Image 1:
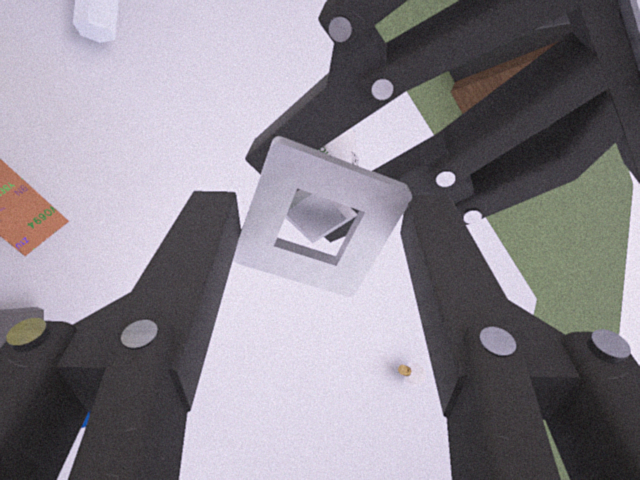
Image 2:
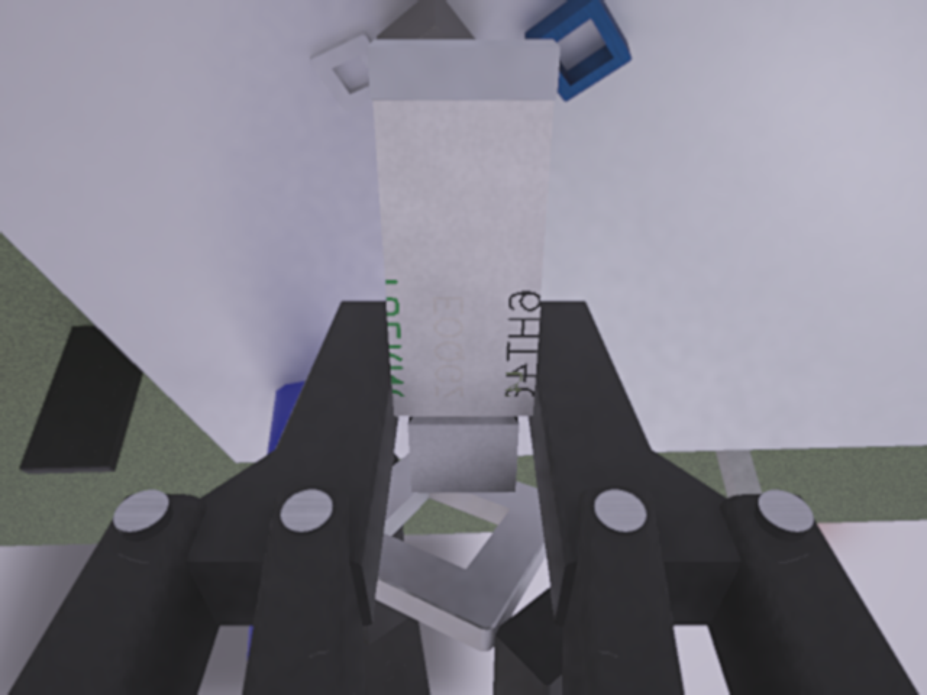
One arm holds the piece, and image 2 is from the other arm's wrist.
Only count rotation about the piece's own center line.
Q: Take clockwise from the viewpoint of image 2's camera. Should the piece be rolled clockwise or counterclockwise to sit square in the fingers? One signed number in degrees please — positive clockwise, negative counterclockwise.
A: 21
